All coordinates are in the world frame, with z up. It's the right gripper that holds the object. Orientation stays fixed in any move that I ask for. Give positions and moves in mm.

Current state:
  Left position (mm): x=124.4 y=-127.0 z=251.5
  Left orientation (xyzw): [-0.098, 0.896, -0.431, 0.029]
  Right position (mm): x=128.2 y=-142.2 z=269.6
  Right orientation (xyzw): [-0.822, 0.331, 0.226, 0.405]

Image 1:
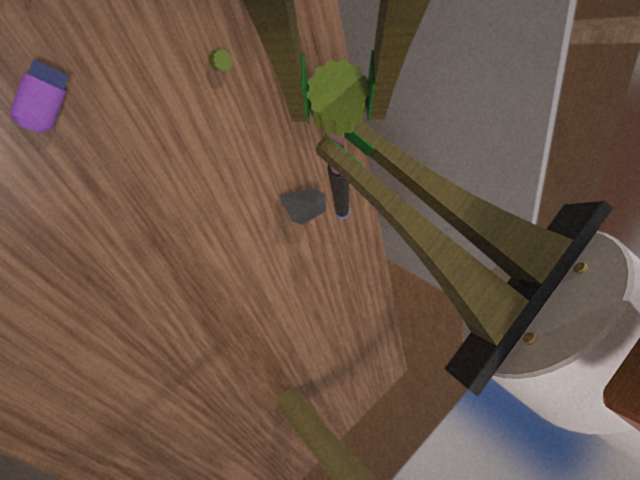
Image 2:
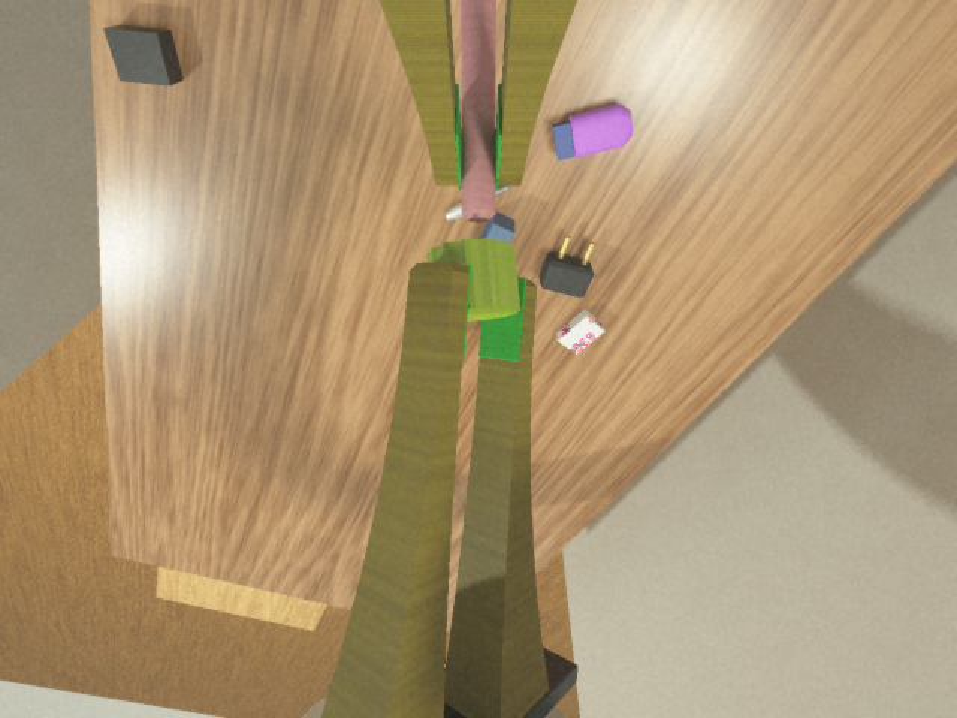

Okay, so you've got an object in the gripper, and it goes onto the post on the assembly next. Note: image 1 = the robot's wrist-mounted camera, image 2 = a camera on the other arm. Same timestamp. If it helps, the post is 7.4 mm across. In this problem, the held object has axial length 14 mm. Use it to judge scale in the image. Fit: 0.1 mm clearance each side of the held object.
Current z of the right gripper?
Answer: 269.6
